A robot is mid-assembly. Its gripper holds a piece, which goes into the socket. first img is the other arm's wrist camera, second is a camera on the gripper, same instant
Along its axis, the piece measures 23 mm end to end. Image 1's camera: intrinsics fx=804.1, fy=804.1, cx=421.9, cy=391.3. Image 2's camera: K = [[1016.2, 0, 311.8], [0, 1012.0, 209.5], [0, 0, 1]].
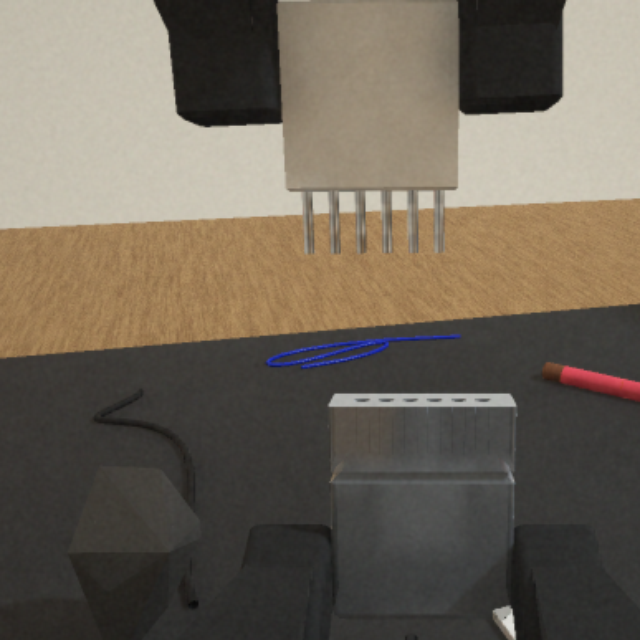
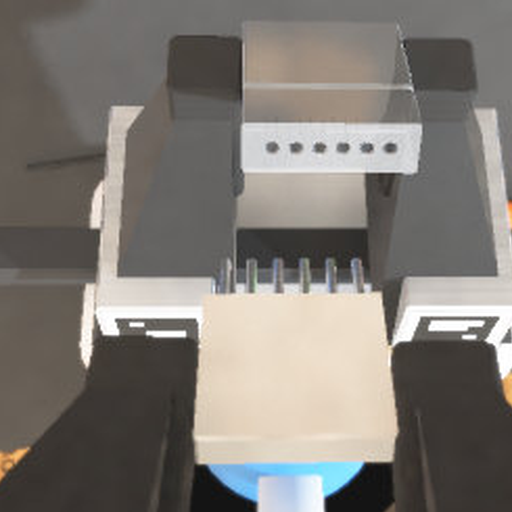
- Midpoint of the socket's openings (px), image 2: (331, 148)
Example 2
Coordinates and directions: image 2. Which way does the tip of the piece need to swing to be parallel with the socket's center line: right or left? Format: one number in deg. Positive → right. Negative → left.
-1
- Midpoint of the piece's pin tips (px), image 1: (374, 253)
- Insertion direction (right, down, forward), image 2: [-0.05, -0.62, 0.79]
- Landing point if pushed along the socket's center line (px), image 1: (376, 405)
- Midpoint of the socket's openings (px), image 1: (422, 399)
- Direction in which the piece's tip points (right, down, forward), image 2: [-0.03, -0.64, 0.77]
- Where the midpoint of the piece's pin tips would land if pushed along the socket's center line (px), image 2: (286, 169)
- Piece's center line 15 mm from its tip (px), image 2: (294, 380)
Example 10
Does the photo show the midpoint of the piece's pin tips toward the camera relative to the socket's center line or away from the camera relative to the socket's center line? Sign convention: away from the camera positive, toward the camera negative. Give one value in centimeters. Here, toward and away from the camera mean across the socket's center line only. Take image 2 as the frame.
0.24
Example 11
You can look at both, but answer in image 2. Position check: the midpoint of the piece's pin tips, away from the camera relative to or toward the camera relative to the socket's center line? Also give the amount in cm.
0.24 cm away
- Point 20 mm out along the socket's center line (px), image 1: (422, 204)
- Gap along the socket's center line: 1.53 cm
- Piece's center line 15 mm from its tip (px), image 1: (370, 90)
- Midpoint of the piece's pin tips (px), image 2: (291, 262)
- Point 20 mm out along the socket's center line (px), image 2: (344, 271)
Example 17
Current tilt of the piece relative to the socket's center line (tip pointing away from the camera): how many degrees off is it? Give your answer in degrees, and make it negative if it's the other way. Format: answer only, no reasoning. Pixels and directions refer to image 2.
-1
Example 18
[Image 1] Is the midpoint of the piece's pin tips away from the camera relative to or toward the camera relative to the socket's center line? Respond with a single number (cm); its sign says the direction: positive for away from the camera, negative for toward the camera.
-0.27
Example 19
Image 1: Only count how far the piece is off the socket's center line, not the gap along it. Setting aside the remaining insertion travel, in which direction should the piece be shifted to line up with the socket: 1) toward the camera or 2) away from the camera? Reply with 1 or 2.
2
